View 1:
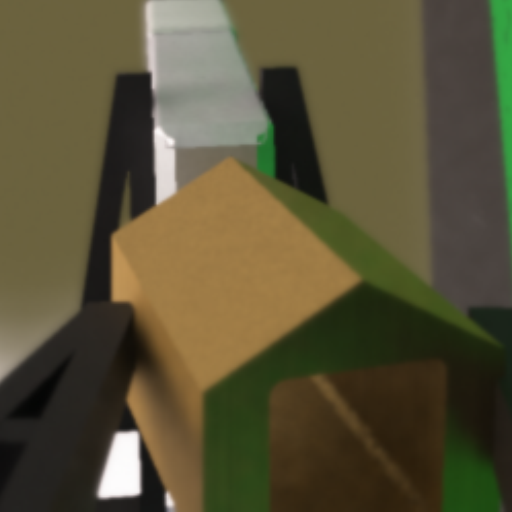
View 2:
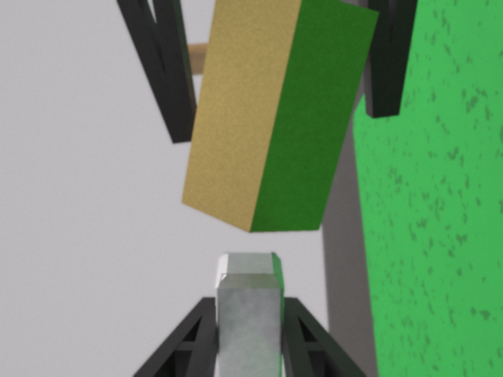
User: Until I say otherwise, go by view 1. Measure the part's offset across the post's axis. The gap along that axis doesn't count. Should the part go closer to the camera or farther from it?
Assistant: Closer

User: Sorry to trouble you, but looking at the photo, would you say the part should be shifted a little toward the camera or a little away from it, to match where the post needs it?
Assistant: toward

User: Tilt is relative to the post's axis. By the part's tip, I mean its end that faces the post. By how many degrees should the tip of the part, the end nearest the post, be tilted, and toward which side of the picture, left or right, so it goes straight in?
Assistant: 11° to the right

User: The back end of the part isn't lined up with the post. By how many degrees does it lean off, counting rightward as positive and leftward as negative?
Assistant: +11°

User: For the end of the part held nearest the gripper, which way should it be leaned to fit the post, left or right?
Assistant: left

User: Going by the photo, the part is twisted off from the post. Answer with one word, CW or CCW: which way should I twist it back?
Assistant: CCW

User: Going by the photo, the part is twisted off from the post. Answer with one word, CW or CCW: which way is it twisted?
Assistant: CW

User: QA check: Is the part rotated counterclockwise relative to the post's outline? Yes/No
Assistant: No
